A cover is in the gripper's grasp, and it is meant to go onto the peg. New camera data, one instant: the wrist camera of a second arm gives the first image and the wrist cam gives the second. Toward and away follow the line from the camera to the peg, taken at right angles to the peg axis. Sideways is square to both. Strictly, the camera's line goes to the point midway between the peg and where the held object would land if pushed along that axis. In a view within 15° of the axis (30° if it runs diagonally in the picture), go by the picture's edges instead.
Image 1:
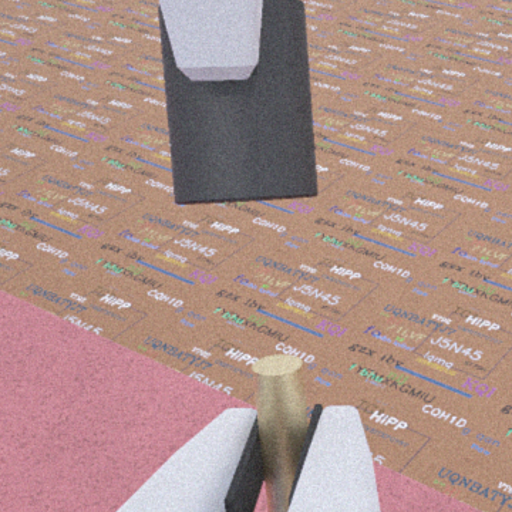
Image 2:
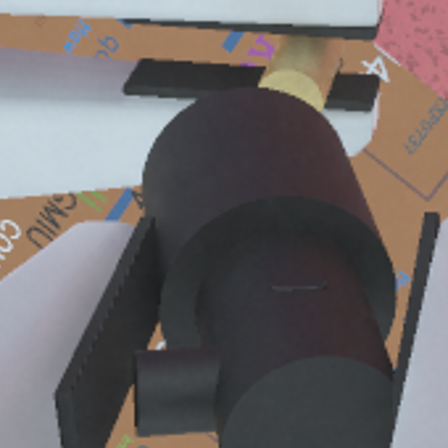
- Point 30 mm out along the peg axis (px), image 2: [236, 229]
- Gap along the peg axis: 23.9 mm
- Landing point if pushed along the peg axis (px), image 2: [286, 86]
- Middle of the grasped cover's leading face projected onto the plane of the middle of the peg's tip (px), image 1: [264, 365]
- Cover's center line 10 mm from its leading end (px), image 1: [241, 123]
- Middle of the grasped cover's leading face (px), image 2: [246, 182]
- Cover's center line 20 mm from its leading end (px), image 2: [272, 278]

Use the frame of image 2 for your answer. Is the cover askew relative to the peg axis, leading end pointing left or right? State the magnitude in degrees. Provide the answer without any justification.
14 deg left
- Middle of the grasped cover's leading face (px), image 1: [247, 200]
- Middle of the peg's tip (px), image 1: [277, 364]

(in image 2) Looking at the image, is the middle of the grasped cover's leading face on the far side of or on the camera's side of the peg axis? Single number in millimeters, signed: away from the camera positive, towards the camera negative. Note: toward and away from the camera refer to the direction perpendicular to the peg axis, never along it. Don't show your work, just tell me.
-1.5

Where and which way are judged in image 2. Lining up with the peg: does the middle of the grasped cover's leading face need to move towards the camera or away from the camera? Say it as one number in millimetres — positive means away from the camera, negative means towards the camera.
1.5
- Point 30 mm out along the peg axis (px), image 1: [255, 154]
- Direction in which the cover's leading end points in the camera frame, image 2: [-0.27, -0.32, 0.91]

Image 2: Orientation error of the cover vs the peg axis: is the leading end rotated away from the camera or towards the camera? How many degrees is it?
7 deg away
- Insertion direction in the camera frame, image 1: [0.04, 0.93, 0.37]
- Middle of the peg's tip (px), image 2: [288, 101]
